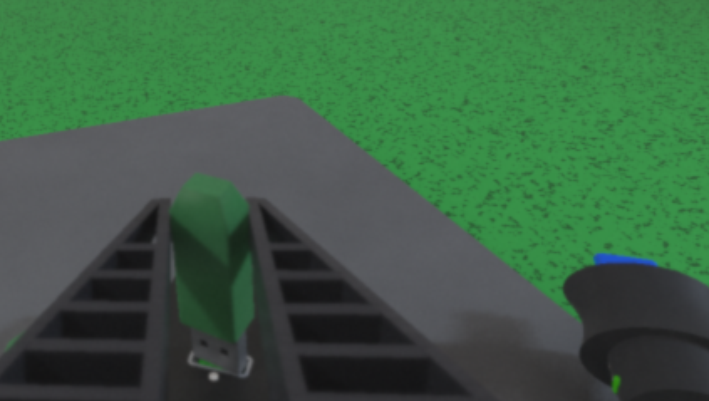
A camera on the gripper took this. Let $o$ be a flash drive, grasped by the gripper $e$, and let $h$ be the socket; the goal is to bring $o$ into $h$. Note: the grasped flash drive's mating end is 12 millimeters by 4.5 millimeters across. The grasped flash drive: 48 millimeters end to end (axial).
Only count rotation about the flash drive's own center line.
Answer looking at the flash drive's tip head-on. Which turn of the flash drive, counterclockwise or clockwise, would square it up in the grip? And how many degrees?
31° clockwise
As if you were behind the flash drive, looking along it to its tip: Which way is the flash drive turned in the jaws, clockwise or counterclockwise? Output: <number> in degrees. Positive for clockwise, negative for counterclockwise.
31
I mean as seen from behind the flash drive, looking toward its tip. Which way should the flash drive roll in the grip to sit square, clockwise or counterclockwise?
counterclockwise
